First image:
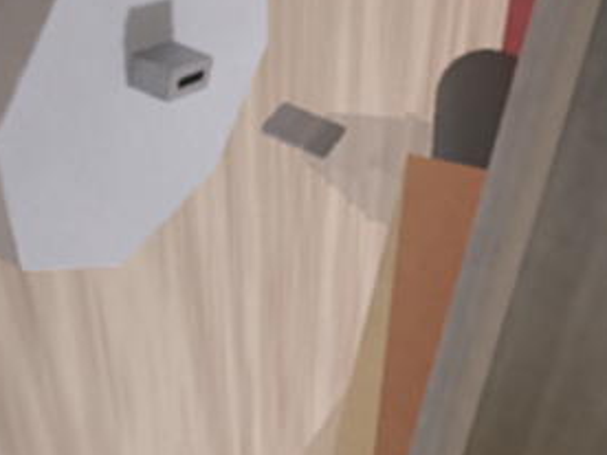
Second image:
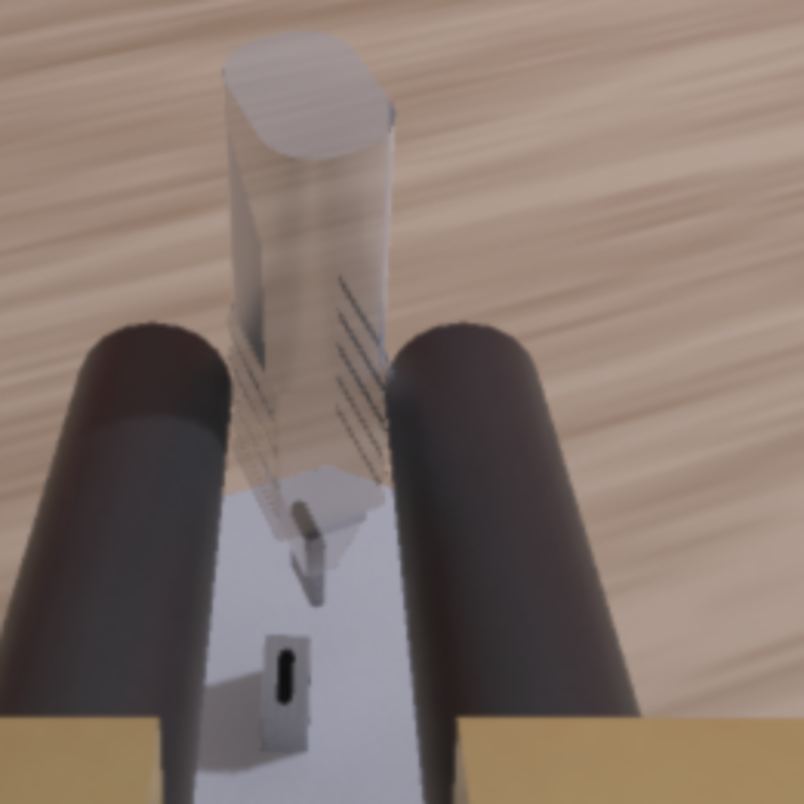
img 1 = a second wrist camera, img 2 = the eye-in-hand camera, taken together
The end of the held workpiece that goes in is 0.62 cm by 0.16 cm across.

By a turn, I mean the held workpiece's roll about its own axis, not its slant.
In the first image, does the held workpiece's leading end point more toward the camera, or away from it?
away
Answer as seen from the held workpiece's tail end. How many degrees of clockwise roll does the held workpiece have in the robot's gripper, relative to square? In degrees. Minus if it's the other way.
-23.1
